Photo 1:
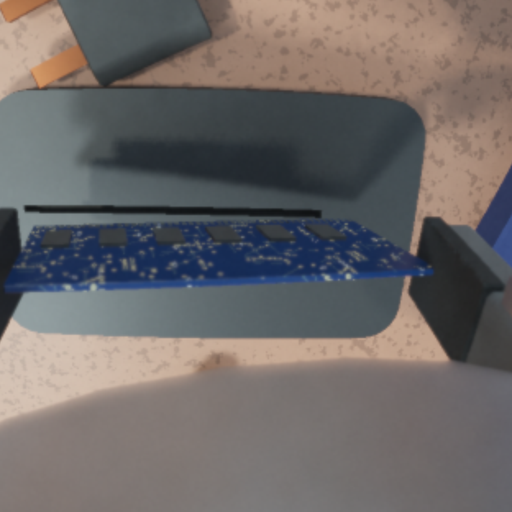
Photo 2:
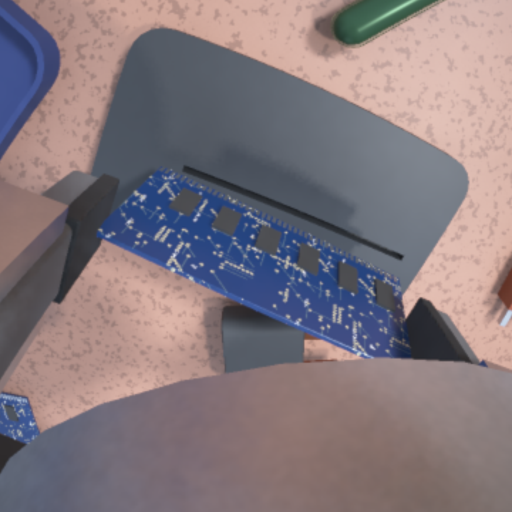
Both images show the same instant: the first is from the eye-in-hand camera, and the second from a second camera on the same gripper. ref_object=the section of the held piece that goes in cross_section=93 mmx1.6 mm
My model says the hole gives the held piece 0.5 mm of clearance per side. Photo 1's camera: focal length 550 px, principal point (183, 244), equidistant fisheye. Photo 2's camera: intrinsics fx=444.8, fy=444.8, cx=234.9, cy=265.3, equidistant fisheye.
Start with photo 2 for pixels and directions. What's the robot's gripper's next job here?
Tilt the held piece's tail end 10 deg to the right, pivoting on its leading end. Move the held piece 6.9 mm to the right and 4.2 mm away from the viewer. Then guide it straight in.
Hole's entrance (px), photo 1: (171, 210)
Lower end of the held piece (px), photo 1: (198, 224)
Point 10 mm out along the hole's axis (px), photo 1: (170, 221)
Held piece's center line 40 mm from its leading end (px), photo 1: (229, 267)
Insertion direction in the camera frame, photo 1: [0.01, -0.36, 0.93]
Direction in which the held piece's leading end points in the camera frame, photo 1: [-0.14, -0.27, 0.95]
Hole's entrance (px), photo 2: (301, 214)
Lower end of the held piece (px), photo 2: (283, 223)
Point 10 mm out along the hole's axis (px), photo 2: (303, 225)
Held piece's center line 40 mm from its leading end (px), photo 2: (265, 289)
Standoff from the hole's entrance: 13.9 mm
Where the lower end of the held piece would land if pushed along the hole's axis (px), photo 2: (281, 208)
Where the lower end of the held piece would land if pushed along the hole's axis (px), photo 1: (197, 209)
